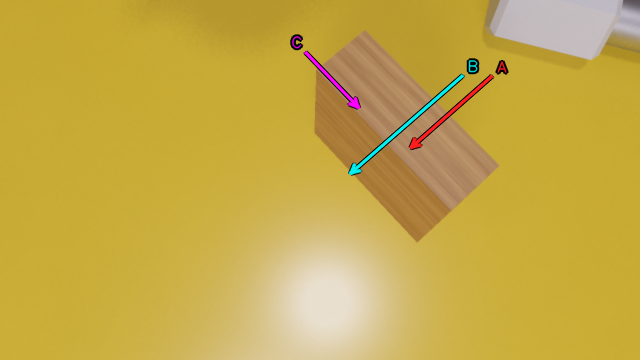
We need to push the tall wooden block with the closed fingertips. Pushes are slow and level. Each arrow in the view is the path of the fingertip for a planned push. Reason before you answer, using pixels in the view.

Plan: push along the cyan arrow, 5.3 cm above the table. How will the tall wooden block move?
Center of mass: (393, 146)
Path: (462, 75) to (351, 172)
The push is 5.3 cm up, and the edge of the base is 1.2 cm past the center of mass.
Tipping takes table friction over about 0.2, and most tables have more.
Answer: It starts to tip over.
